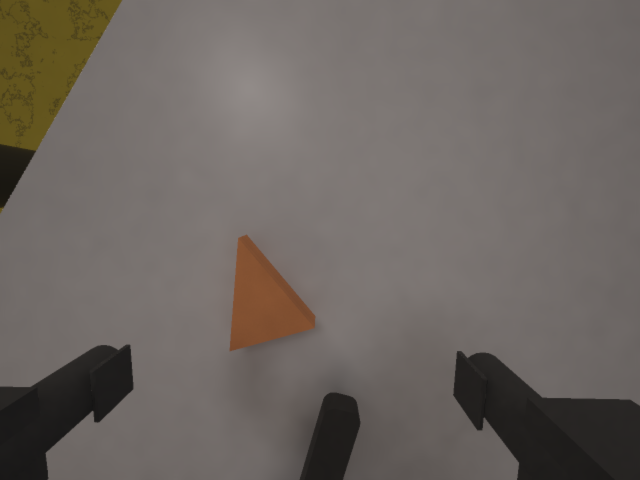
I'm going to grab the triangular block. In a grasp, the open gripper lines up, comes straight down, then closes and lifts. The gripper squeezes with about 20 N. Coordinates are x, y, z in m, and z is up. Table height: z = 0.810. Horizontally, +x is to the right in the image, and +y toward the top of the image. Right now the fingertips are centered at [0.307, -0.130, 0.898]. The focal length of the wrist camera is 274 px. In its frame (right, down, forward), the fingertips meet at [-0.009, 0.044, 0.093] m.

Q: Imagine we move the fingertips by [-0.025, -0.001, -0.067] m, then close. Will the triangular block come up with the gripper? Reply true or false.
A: false

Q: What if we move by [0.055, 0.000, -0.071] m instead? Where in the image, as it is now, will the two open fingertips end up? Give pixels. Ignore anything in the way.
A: [307, 297] and [491, 300]

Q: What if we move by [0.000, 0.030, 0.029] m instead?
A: [30, 319] and [527, 328]

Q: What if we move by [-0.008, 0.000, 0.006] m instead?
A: [94, 377] and [438, 384]

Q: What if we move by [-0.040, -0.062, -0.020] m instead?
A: [85, 470] and [332, 476]

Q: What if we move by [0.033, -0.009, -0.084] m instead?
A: [273, 303] and [442, 306]

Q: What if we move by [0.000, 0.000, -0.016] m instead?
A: [159, 343] and [435, 348]

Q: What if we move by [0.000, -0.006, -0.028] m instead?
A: [176, 343] and [423, 348]
